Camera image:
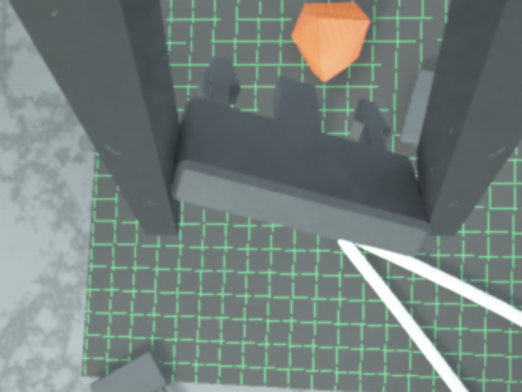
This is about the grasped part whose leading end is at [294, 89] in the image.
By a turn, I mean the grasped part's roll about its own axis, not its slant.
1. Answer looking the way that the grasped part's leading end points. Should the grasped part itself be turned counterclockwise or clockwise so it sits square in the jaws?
Counterclockwise
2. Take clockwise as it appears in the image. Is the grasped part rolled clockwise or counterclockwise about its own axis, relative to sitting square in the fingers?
Clockwise
